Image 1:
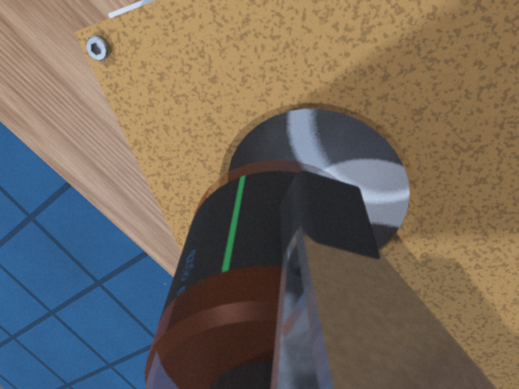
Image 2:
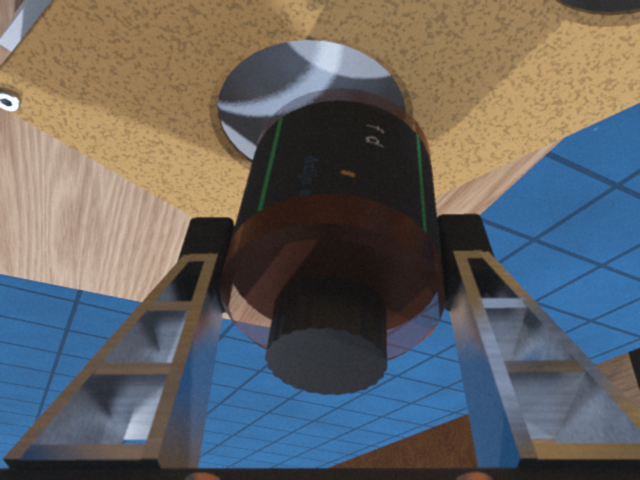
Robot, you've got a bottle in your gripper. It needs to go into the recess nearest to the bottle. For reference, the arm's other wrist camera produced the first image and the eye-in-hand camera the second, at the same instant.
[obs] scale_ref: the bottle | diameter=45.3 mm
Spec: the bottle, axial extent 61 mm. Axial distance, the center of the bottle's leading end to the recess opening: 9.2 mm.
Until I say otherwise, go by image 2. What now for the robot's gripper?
Swing the bottle's rear end 3° right and 10° farther from the camera, pivoting on its leading end. Move the bottle 8.6 mm left and 4.3 mm closer to the camera. Then push it straight in.
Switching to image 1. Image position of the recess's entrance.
(313, 198)
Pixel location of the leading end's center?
(278, 232)
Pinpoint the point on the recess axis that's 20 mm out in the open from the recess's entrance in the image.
(300, 240)
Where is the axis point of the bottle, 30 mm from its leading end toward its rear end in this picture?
(275, 318)
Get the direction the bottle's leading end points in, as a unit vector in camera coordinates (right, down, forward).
[0.06, -0.53, 0.85]
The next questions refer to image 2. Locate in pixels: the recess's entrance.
(311, 123)
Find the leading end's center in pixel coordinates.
(342, 161)
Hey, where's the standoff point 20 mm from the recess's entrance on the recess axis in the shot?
(307, 181)
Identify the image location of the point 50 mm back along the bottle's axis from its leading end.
(329, 314)
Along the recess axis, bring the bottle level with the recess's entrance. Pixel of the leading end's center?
(343, 136)
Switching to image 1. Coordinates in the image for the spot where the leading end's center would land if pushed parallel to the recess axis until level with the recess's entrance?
(285, 213)
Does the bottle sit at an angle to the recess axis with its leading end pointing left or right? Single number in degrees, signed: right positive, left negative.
-11
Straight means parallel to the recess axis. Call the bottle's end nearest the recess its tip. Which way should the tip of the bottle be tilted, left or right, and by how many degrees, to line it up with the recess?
Right, 11 degrees
